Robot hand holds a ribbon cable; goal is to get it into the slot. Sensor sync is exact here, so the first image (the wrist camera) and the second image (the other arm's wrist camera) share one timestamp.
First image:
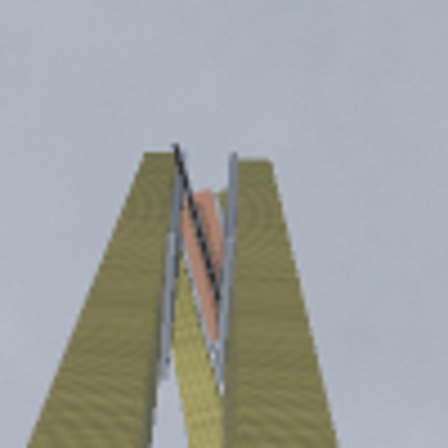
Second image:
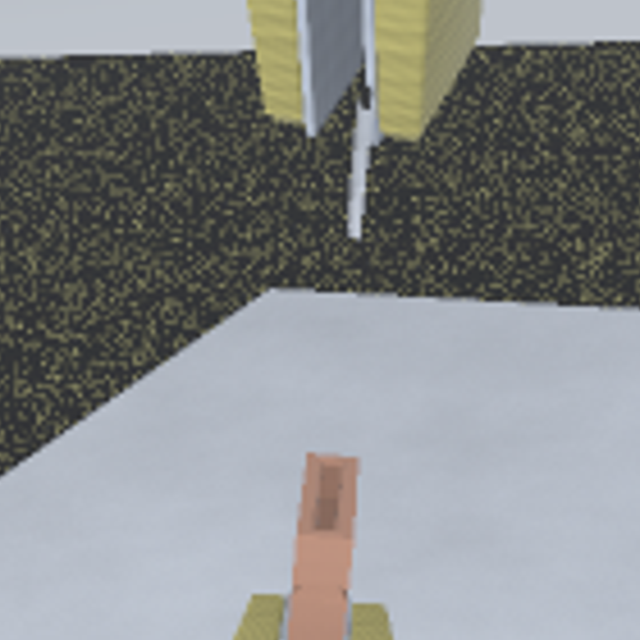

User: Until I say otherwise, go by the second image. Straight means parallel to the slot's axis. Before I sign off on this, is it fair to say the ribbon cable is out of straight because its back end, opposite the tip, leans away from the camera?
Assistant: Yes
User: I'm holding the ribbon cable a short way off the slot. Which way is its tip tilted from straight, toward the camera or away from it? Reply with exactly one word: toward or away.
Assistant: toward
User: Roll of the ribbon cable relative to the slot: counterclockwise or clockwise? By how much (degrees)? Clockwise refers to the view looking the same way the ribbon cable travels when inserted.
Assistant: counterclockwise, 2°
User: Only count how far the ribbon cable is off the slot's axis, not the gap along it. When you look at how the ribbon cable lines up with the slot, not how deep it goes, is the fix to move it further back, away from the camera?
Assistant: No
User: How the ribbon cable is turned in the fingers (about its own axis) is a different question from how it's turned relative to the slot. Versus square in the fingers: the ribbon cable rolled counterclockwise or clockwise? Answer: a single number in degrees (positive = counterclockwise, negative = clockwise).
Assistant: 20
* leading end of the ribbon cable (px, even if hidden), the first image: (203, 246)
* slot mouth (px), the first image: (210, 266)
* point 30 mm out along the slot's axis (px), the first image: (212, 277)
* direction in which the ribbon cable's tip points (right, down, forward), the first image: [0.04, -0.01, 1.00]
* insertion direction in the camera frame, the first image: [0.02, -0.11, 0.99]
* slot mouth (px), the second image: (329, 493)
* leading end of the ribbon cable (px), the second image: (353, 226)
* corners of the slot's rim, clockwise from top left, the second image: (322, 460), (341, 462), (336, 530), (315, 528)
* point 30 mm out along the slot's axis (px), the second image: (360, 162)
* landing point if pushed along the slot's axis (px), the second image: (329, 479)
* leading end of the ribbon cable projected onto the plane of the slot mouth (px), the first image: (203, 240)
